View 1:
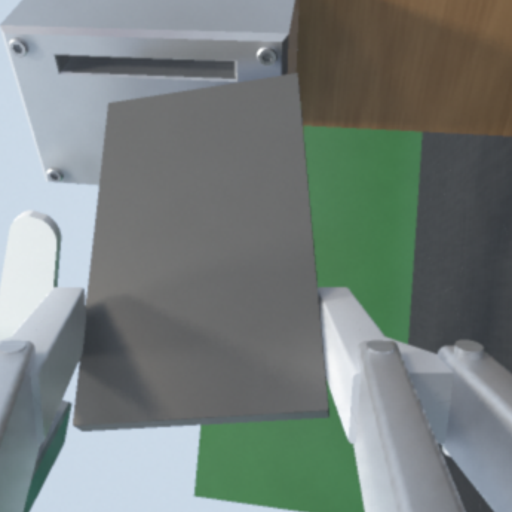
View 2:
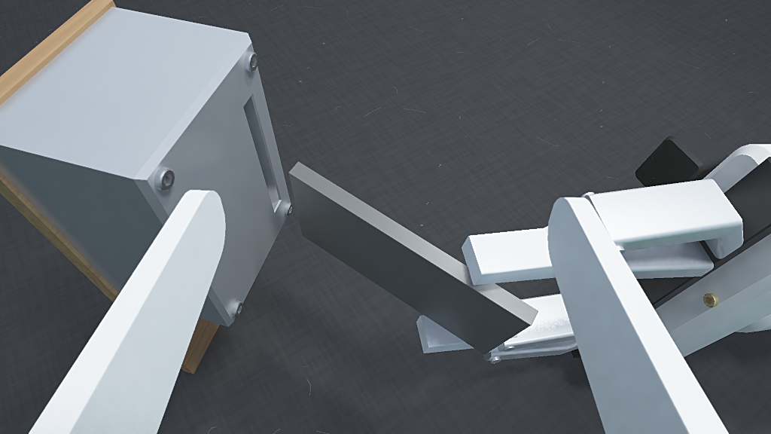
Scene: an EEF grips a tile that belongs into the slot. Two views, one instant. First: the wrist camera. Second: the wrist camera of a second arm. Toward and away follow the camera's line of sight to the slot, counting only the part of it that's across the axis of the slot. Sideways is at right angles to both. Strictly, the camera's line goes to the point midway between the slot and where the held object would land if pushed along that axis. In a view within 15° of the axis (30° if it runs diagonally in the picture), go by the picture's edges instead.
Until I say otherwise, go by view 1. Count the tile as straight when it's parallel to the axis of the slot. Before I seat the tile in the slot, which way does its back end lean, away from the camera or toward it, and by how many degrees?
Away from the camera, by 11 degrees.

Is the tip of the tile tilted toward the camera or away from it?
toward

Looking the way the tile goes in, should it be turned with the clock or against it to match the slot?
With it

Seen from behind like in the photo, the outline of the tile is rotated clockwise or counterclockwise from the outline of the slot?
counterclockwise

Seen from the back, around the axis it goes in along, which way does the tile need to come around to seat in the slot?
Clockwise

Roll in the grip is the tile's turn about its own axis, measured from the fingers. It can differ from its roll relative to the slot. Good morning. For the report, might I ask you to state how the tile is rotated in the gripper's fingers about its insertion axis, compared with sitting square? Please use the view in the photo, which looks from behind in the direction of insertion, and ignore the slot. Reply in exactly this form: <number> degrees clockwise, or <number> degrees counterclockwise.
12 degrees counterclockwise

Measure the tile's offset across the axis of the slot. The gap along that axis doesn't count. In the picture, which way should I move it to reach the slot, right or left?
left

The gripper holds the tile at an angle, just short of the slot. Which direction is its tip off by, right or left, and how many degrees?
Left, 14 degrees

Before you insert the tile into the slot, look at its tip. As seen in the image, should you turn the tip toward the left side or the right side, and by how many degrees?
The right side, 14 degrees

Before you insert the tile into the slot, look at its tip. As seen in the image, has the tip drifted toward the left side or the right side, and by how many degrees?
The left side, 14 degrees
